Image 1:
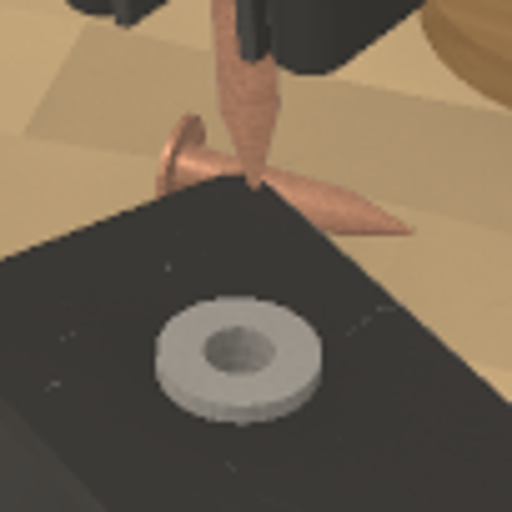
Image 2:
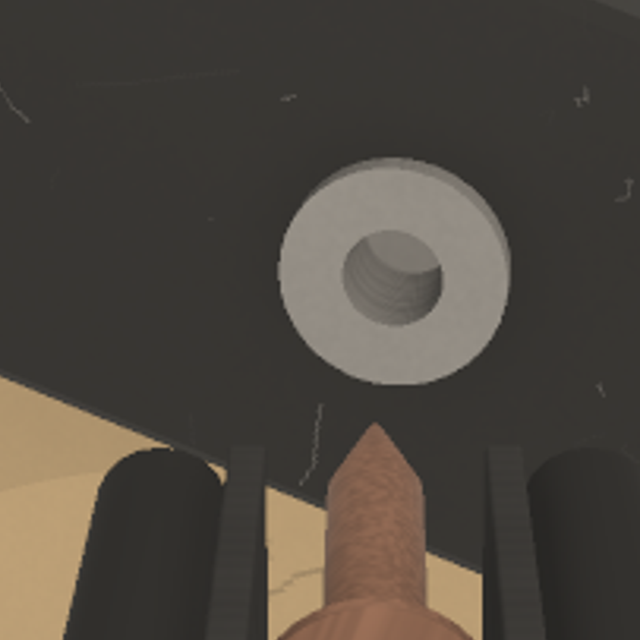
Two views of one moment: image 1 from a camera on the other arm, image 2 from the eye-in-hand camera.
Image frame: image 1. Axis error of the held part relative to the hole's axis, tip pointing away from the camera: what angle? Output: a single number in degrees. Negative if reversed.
-7

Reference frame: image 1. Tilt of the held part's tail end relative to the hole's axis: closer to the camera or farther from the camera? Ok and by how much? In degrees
Farther, 7°

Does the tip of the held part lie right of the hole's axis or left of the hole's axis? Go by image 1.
Right

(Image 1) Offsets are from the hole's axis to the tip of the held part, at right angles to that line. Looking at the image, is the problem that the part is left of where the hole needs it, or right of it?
It's right of it.

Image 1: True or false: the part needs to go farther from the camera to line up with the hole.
False

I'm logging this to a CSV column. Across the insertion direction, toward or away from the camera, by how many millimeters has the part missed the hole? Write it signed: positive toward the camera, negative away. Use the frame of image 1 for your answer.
-4

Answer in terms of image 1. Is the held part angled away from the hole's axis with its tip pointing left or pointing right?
Right

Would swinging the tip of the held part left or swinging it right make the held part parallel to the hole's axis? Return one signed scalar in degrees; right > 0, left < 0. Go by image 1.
-6
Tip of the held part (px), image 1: (255, 187)
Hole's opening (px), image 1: (239, 350)
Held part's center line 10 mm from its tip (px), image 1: (248, 95)
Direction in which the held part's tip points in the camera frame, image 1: [0.06, 0.78, 0.62]
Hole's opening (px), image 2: (392, 278)
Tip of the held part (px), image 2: (375, 430)
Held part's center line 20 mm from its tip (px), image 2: (375, 595)
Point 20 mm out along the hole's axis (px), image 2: (347, 392)
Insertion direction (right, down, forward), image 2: [0.15, -0.26, 0.95]
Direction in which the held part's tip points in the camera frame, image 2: [0.00, -0.30, 0.95]
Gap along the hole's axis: 18 mm
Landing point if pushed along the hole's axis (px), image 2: (411, 325)
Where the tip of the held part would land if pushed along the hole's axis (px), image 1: (248, 327)

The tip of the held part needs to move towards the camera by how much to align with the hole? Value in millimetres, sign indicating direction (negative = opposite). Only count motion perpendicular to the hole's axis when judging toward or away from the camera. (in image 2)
3
